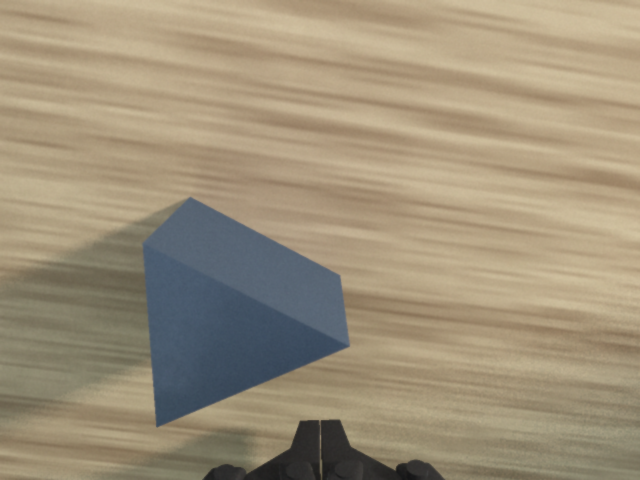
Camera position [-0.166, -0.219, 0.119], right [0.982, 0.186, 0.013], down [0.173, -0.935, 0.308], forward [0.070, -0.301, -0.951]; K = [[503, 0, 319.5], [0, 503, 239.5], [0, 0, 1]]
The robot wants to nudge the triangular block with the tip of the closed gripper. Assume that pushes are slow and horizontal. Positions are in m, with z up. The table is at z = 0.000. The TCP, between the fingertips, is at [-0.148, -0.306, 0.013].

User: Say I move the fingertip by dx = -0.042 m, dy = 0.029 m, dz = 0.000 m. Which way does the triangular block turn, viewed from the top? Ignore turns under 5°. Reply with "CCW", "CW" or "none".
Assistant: CW

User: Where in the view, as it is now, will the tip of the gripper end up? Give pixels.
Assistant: [166, 316]

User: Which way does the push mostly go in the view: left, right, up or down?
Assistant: left

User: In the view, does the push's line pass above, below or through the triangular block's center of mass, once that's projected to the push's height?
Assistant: Below it

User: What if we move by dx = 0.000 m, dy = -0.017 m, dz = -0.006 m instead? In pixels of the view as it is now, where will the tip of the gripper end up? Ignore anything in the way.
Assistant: [308, 478]
